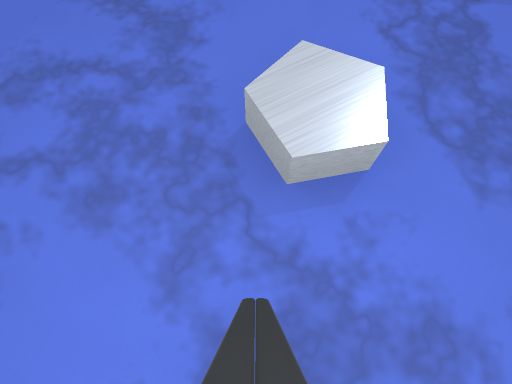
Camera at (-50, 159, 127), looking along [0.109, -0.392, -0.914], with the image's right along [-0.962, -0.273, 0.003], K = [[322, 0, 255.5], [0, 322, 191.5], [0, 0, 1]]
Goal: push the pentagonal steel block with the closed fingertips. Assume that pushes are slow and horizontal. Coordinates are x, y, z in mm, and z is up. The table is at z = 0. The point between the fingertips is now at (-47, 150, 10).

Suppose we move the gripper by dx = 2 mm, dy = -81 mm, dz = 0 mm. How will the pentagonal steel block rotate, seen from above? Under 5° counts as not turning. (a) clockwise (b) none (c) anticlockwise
a
